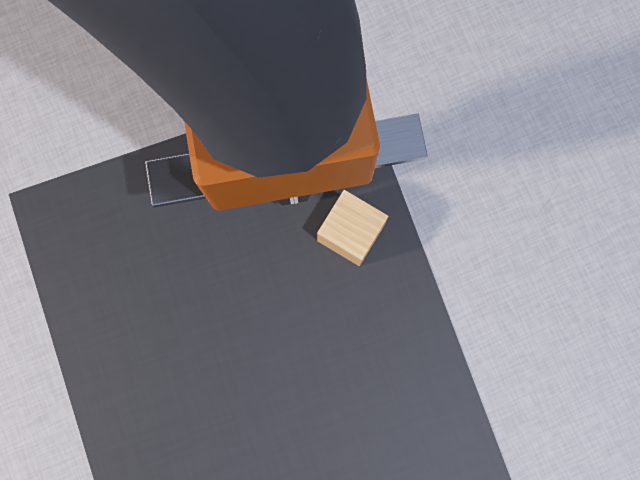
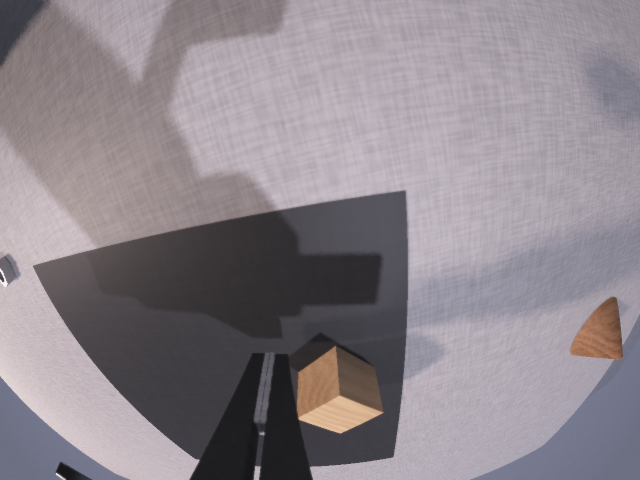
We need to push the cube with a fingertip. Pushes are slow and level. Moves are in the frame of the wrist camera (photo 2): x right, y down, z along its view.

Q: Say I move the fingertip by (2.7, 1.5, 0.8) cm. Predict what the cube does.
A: It slides, and turns clockwise by about 30° (seen from above).

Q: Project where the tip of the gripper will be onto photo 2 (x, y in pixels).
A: (333, 382)

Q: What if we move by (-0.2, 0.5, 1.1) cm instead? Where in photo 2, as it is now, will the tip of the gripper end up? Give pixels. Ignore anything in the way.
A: (271, 360)

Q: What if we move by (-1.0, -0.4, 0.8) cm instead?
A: (253, 344)

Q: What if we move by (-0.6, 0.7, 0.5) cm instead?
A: (260, 369)

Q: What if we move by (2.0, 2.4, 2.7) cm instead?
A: (317, 379)

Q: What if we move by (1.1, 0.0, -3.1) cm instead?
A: (291, 401)
